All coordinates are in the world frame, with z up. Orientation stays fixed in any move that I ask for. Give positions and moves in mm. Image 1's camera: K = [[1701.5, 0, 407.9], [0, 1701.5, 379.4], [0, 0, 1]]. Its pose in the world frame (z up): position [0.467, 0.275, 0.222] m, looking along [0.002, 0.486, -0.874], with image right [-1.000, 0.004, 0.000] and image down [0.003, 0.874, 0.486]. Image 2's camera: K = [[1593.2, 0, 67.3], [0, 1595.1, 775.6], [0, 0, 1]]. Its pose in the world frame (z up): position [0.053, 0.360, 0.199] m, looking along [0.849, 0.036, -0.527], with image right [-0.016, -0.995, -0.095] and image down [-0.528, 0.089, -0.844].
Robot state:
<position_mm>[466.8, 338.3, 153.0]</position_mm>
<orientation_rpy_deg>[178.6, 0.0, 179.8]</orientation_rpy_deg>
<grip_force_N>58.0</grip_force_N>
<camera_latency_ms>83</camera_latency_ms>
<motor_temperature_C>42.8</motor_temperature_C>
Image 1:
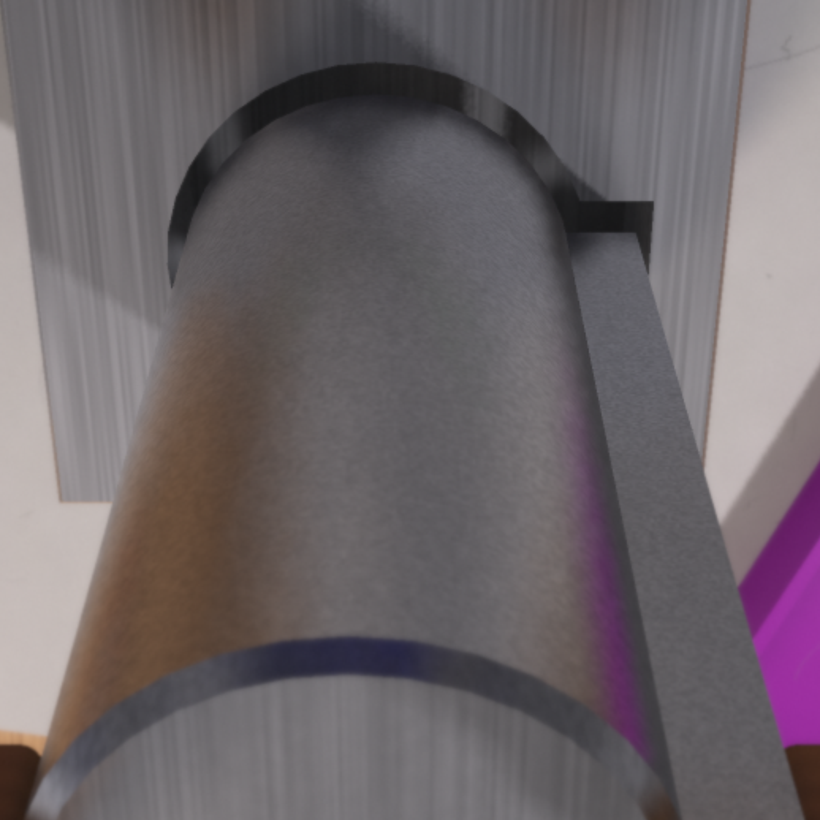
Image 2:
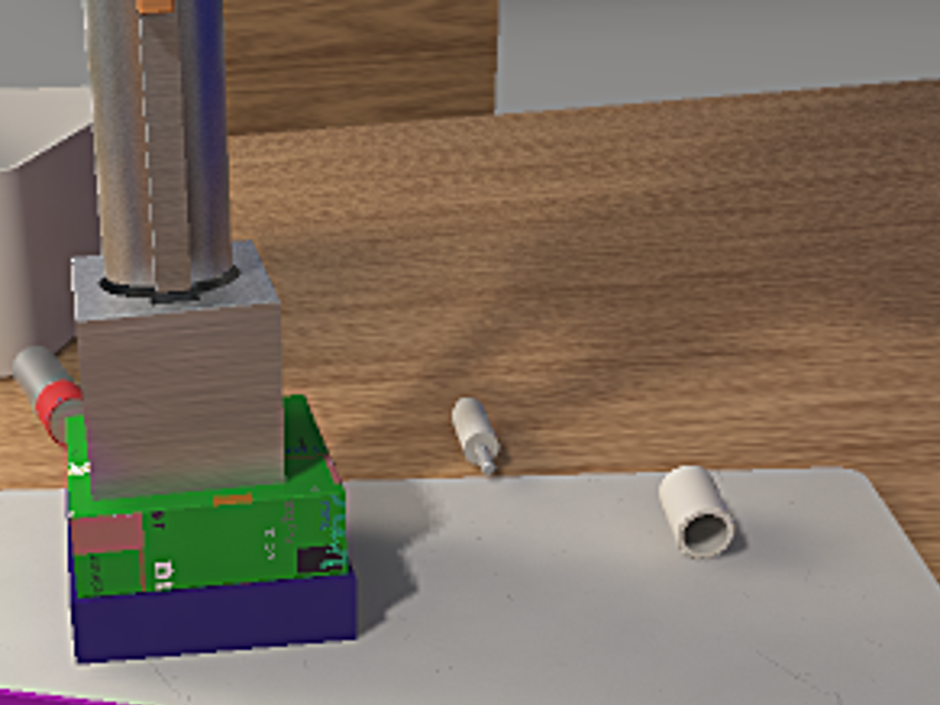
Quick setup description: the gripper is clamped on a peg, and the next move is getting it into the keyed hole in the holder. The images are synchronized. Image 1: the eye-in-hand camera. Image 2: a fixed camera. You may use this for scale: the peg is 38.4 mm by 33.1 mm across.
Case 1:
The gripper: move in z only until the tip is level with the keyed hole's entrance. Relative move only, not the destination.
[0.0, 0.0, -1.2]
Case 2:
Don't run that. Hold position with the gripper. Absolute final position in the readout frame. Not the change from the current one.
[466.8, 338.3, 153.0]
